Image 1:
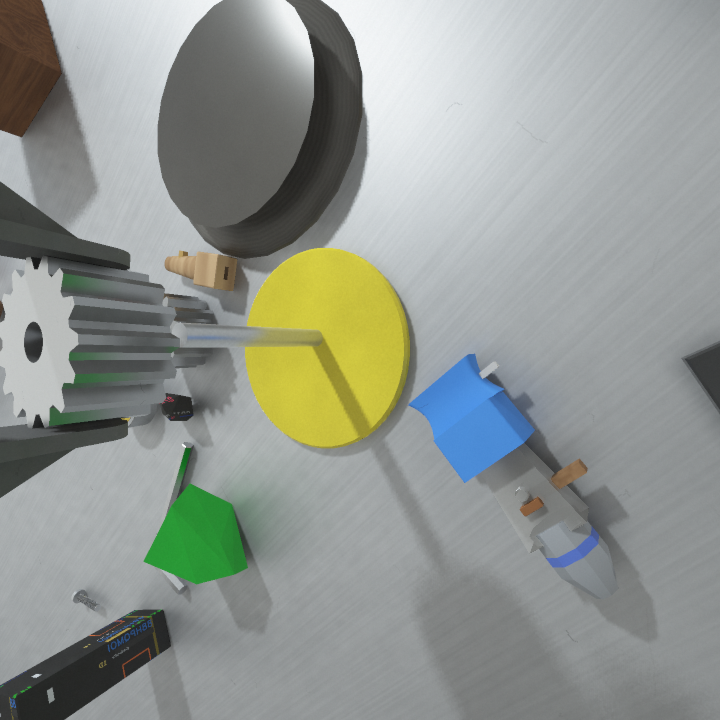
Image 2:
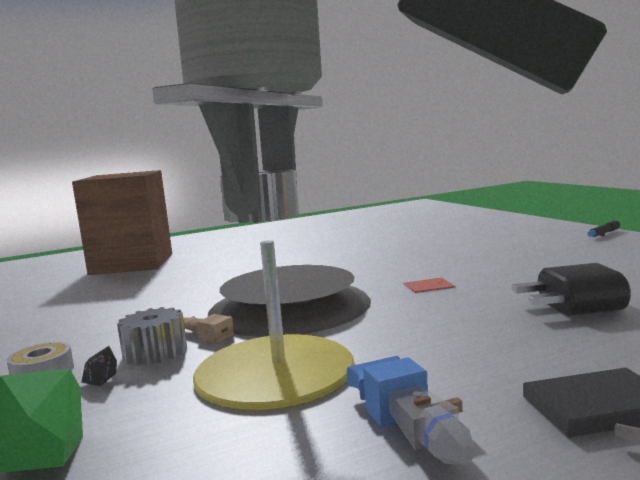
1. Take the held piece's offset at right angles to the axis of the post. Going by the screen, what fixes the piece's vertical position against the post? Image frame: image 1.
Bring it higher
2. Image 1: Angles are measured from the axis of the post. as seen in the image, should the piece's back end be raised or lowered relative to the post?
it should be lowered.
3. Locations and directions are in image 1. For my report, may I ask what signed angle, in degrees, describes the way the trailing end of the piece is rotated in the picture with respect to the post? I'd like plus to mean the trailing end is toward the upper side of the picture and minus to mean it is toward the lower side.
+2°
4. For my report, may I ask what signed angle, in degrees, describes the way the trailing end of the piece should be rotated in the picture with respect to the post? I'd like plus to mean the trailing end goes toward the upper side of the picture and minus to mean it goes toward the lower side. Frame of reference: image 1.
-2°
